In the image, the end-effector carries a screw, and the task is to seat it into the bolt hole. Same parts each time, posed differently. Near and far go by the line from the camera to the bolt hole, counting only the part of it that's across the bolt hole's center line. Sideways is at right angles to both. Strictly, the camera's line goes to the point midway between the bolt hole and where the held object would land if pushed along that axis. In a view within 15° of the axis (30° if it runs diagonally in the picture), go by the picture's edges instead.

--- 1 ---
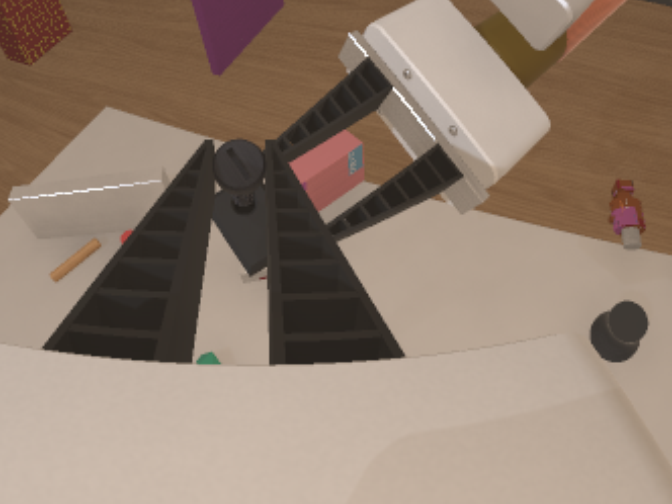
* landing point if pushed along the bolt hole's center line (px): (244, 202)

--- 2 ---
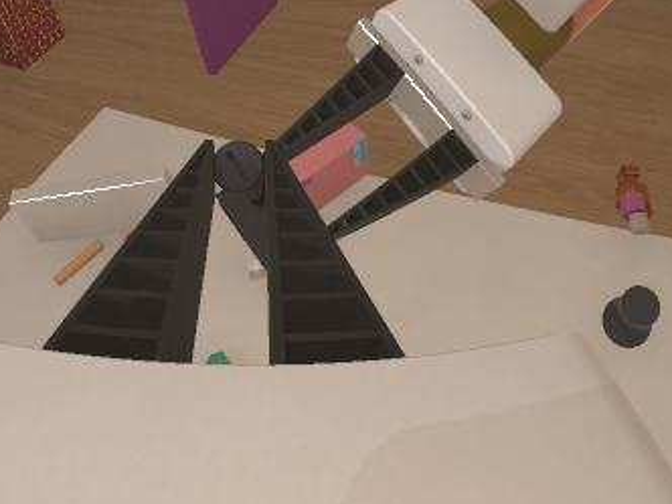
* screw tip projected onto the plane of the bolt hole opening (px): (252, 193)

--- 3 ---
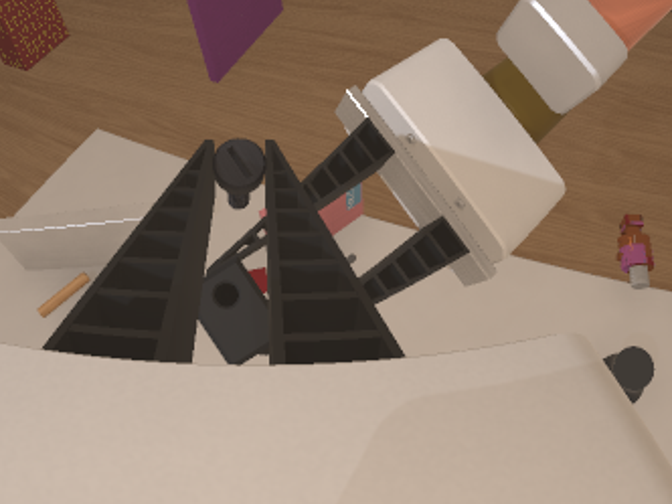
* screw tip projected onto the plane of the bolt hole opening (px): (238, 200)

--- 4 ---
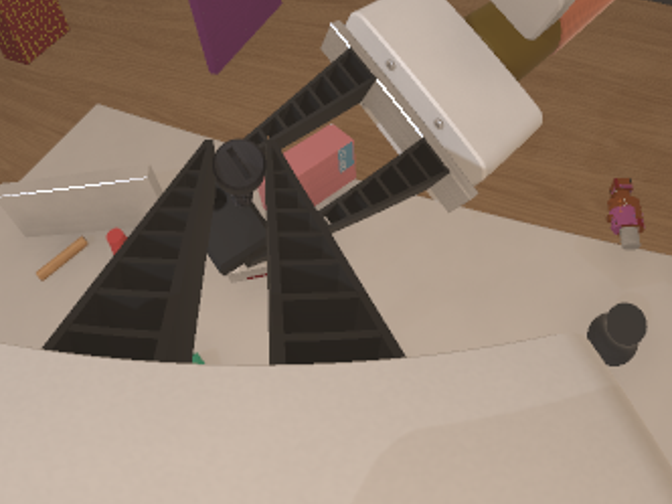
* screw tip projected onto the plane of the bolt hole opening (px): (242, 199)

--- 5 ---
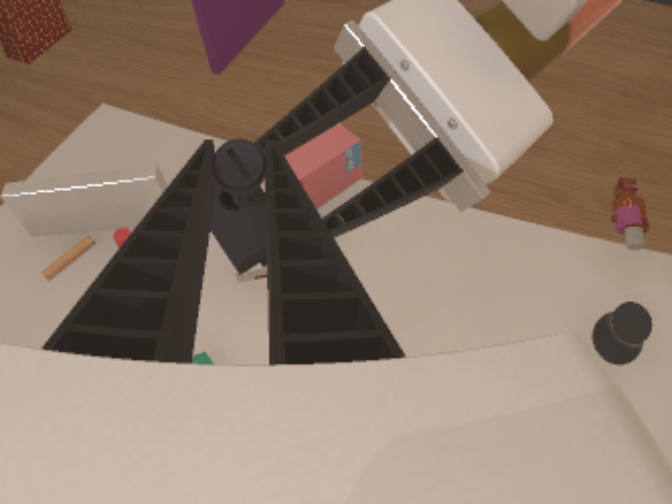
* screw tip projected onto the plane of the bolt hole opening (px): (243, 198)

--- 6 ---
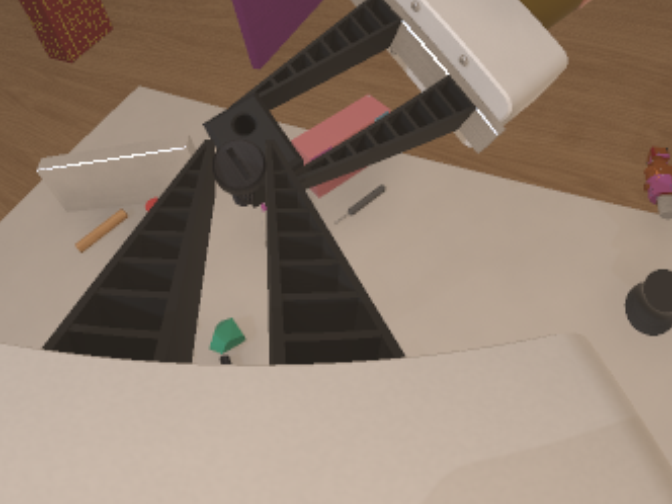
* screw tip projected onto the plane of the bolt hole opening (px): (243, 196)

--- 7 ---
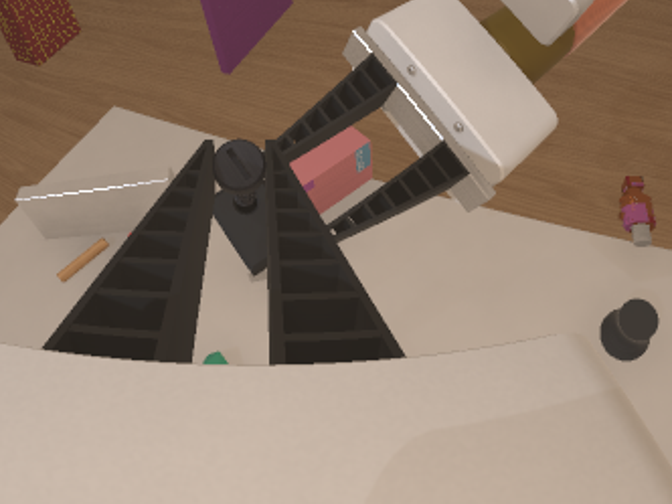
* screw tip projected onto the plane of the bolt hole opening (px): (246, 201)

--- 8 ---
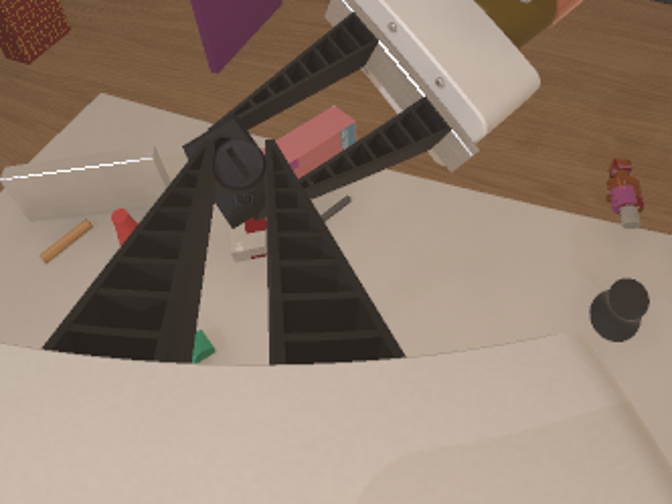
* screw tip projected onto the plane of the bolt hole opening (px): (244, 198)
